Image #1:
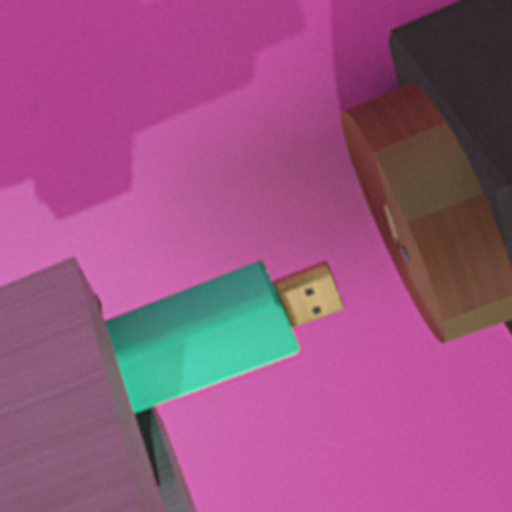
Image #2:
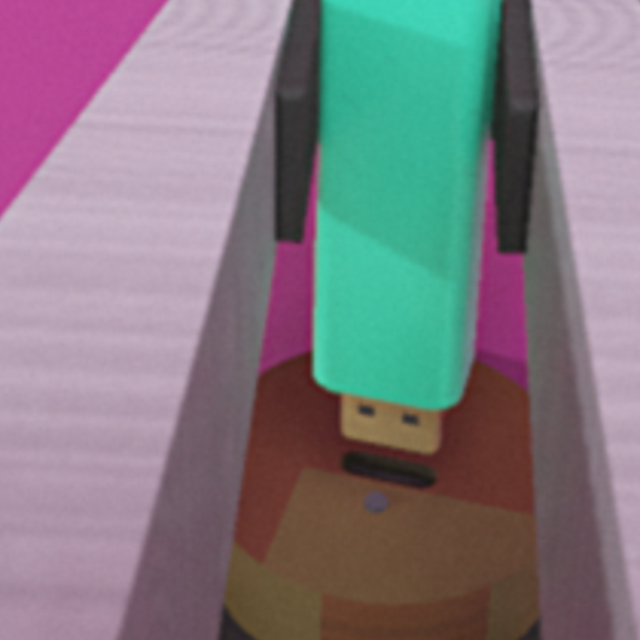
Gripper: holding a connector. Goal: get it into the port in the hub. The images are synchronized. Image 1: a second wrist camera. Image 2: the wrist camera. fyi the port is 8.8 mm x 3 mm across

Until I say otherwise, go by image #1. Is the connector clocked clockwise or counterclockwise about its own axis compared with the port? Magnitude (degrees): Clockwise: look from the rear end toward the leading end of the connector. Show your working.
Across its leading end, its midline runs from (332, 277) to (339, 291)
Matched to the port, that would run from (332, 277) to (339, 291)
So it's rolled about 0°
Final answer: 0 degrees

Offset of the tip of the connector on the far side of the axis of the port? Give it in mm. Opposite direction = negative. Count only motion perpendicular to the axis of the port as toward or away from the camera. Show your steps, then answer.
Image #1: leading end at (335, 284), port at (393, 230)
Image #2: leading end at (390, 436), port at (388, 469)
Let g be the gap along the axis, d the offset away from image #1's camera, and s the offset downward in image #1
s ≈ 3.7 mm
In image #1 it looks 8.8 mm out along the axis: 0.99 g + 0.11 d = 8.8
In image #2 it looks 0.0 mm across the axis (right is positive): -0.58 d - 0.82 s = 0.0
Solving: g = 9.5 mm, d = -5.2 mm
Final answer: -5.2

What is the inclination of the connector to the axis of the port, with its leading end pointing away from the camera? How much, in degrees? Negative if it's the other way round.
0

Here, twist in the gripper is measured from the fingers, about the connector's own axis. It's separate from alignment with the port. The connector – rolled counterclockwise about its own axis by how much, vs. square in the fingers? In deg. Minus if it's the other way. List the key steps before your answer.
Across its leading end, its midline runs from (332, 277) to (339, 291)
Square in the fingers, that would run from (333, 279) to (338, 289)
So it's rolled about 12° clockwise
Final answer: -12
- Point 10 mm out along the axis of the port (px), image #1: (318, 259)
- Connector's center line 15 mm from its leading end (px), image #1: (222, 327)
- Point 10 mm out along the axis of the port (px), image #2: (393, 378)
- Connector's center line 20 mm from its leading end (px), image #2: (400, 231)
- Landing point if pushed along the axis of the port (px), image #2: (385, 524)
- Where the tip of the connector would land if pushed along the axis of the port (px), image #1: (410, 256)

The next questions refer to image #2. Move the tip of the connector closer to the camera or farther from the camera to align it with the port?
Farther

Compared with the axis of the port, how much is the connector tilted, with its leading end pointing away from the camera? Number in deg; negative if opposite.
0
